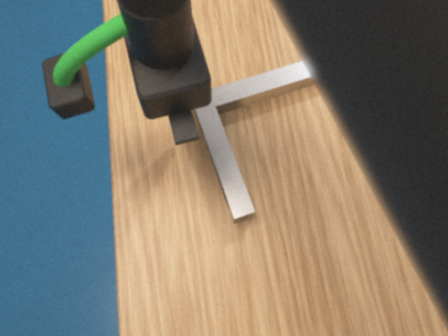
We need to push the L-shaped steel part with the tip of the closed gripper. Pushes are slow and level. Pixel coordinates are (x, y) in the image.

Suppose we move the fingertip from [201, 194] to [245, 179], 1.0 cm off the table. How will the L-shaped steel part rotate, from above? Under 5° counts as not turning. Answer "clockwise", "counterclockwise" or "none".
counterclockwise
